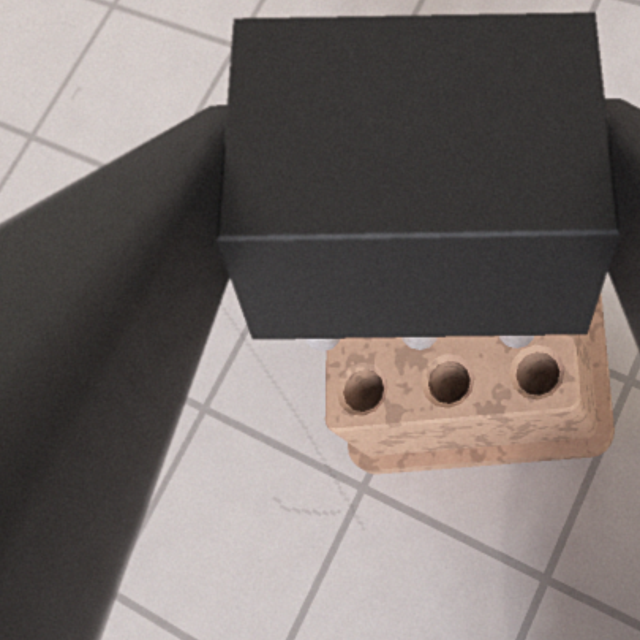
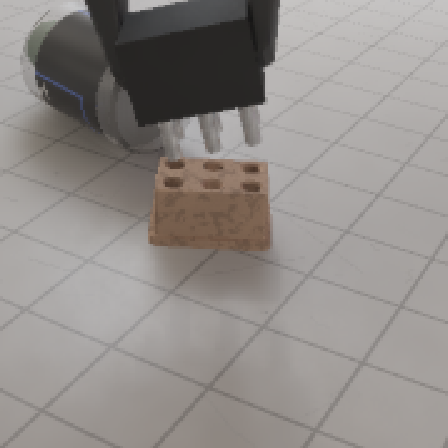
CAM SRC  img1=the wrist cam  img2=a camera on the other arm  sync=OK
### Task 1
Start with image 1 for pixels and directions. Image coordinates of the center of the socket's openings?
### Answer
(446, 337)

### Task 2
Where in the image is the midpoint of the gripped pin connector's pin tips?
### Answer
(418, 286)

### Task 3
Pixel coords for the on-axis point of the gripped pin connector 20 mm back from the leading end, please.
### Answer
(417, 216)

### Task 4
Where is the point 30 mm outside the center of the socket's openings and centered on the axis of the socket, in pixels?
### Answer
(381, 259)

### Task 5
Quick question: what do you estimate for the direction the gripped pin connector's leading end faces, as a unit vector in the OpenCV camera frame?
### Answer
[0.01, 0.49, 0.87]

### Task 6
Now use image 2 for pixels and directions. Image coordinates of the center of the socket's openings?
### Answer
(212, 174)

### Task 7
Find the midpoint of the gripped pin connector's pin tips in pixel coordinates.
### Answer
(214, 140)

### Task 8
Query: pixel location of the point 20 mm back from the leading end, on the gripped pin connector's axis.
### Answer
(199, 81)

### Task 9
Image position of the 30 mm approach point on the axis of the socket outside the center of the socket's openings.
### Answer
(217, 86)

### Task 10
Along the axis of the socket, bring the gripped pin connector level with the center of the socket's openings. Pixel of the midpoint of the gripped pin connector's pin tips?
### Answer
(212, 178)

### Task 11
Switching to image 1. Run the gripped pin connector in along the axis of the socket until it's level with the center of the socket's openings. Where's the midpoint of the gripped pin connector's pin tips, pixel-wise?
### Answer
(445, 319)

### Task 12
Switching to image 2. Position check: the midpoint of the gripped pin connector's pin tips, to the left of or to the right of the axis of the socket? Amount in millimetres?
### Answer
0 mm

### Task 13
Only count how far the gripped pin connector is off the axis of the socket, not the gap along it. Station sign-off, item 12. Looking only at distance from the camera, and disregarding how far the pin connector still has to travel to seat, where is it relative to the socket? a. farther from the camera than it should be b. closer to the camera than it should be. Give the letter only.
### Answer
b

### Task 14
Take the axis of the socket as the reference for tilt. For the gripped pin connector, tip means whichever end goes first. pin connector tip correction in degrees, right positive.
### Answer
-15

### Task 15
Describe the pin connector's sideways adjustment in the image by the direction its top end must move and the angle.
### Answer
Right, 15°

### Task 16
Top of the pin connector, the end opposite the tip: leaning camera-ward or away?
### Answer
Camera-ward

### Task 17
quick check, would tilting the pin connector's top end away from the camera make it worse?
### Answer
no

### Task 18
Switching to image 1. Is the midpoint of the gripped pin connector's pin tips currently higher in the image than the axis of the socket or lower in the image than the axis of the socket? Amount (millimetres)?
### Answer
3 mm higher

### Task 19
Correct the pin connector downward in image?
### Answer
Yes
